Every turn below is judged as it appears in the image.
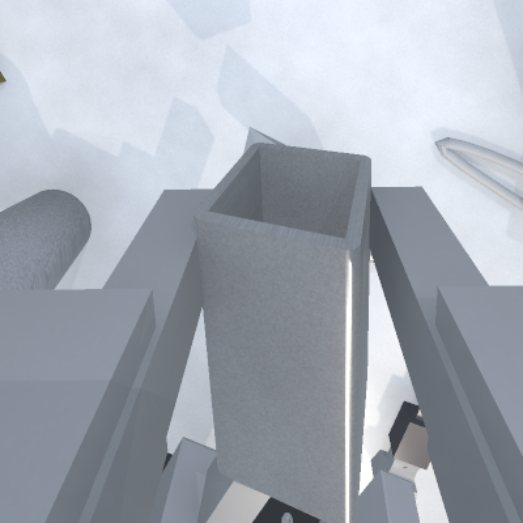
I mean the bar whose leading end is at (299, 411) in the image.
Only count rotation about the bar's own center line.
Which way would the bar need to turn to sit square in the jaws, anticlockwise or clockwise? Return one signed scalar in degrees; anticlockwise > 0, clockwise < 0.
17

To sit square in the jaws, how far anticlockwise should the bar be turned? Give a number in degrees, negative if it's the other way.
17
